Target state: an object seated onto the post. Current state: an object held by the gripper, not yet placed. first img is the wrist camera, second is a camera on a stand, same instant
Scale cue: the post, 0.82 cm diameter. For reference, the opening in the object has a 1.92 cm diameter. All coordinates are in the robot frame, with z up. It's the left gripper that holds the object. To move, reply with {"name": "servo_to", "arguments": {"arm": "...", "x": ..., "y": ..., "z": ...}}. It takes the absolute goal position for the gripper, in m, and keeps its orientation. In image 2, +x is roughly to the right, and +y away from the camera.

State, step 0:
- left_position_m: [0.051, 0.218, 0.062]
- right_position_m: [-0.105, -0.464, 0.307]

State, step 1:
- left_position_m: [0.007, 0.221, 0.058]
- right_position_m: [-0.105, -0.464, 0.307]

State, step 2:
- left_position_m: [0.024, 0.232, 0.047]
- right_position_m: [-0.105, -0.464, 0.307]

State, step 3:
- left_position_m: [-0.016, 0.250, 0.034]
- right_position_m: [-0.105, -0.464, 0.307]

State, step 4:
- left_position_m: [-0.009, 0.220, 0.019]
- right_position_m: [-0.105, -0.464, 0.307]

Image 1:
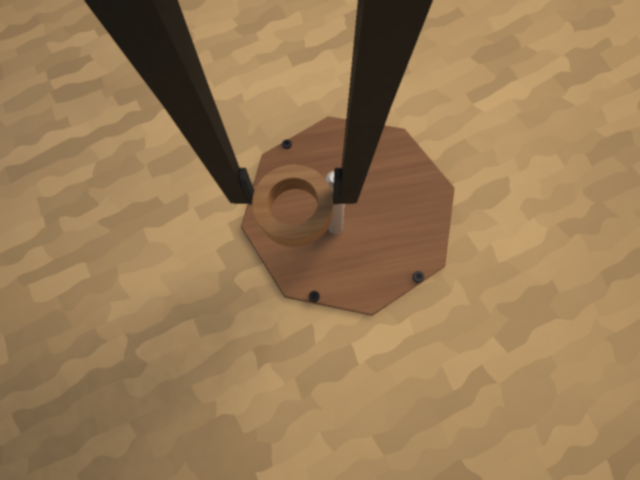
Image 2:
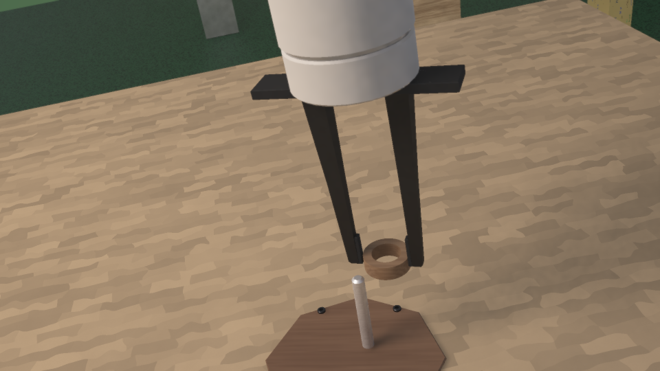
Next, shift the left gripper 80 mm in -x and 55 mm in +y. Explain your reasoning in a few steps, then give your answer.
Now at [-0.009, 0.220, 0.019]
Move by [-0.080, 0.055, 0.000]
x: -0.009 - 0.080 = -0.089
y: 0.220 + 0.055 = 0.275
z: 0.019 + 0.000 = 0.019
So: {"name": "servo_to", "arguments": {"arm": "left", "x": -0.089, "y": 0.275, "z": 0.019}}
